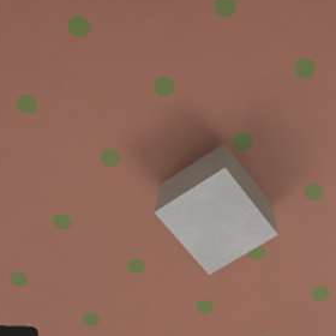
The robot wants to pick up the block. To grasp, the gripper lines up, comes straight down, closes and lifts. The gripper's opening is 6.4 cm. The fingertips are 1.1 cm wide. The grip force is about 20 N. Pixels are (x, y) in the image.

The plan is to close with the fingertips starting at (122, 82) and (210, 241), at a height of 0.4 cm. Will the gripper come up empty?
Yes.
